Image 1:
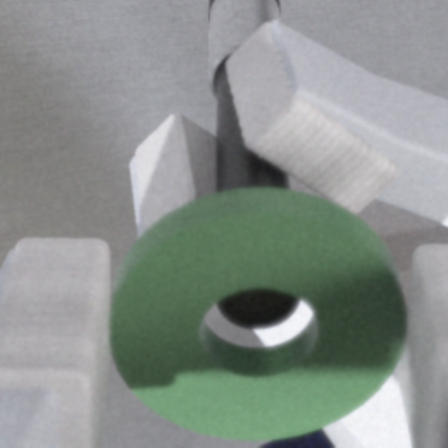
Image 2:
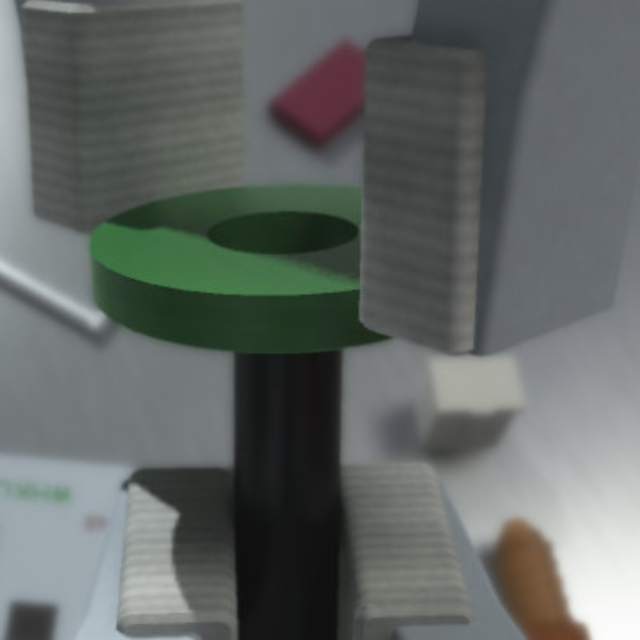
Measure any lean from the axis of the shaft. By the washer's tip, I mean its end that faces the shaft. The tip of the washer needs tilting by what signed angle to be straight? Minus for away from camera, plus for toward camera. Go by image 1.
-2°
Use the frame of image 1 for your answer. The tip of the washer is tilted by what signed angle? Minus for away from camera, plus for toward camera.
+2°
